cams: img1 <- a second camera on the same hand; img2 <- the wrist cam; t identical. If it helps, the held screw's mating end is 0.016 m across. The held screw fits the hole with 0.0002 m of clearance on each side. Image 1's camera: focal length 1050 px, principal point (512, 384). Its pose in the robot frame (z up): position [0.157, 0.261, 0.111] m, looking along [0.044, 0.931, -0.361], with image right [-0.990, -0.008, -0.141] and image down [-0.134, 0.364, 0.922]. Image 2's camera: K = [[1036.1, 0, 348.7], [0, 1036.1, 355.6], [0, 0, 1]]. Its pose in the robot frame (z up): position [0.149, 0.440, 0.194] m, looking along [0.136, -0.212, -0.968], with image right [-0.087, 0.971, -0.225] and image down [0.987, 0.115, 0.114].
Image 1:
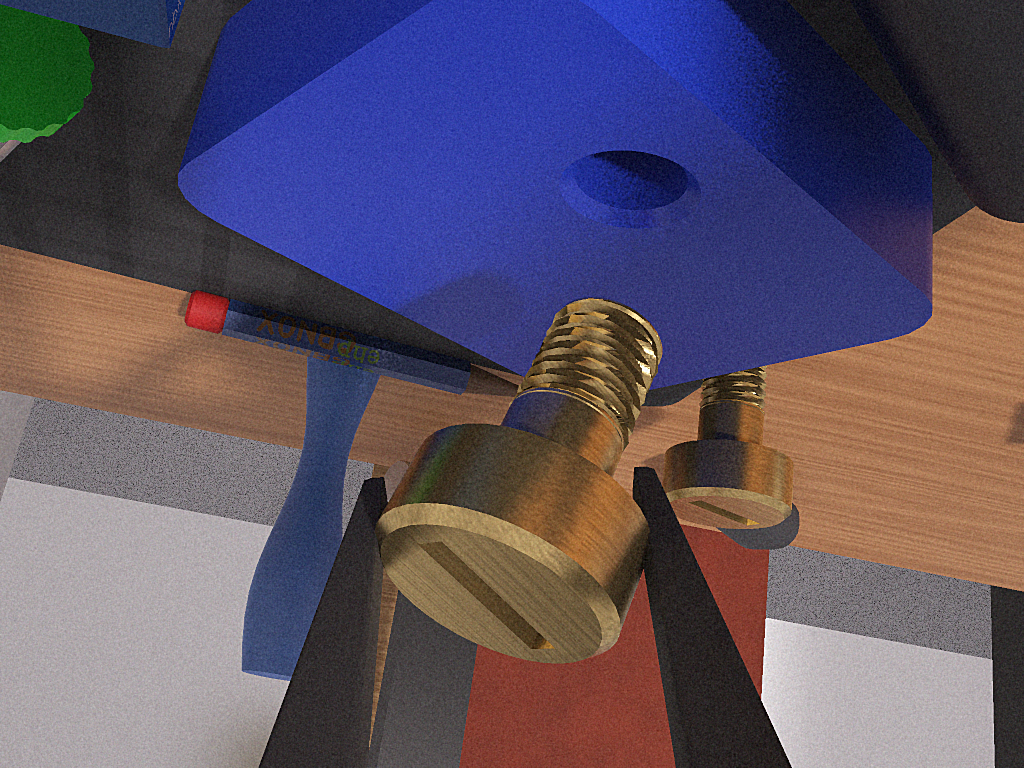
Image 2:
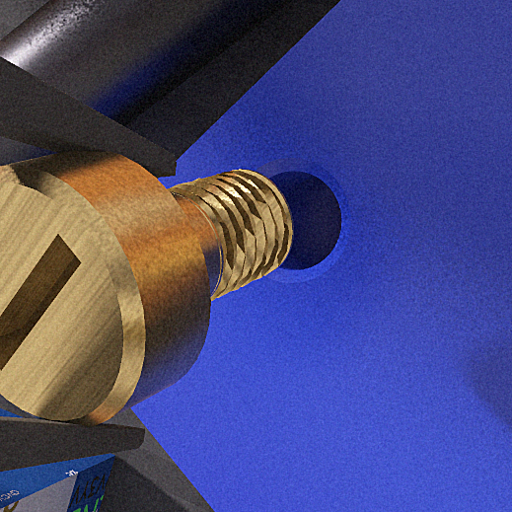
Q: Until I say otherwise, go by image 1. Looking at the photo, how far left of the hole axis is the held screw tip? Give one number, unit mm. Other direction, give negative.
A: 0
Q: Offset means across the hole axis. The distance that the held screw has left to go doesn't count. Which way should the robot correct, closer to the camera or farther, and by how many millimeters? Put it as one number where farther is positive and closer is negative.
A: -1 mm
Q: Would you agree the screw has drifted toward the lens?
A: No
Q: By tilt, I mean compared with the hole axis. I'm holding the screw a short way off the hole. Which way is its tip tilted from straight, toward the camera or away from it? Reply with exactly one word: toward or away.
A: away
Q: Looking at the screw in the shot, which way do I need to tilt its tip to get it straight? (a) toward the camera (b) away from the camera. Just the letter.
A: a
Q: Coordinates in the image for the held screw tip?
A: (609, 336)
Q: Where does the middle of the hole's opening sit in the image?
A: (629, 191)
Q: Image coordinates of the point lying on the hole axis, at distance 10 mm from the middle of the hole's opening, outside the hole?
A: (622, 252)
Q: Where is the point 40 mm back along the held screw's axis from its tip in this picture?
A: (497, 579)
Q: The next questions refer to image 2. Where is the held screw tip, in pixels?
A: (250, 222)
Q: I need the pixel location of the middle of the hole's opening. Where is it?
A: (290, 220)
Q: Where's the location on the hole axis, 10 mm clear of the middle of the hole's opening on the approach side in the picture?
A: (272, 220)
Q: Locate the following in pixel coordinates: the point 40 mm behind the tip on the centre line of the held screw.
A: (45, 299)
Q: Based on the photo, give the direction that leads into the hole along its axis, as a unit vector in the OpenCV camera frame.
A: [0.22, -0.11, 0.97]
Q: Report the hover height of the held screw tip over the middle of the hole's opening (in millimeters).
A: 23 mm
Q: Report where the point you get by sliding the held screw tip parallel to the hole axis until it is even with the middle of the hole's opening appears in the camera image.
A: (294, 223)
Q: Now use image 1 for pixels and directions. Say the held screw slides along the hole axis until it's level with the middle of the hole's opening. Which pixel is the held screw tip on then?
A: (626, 194)
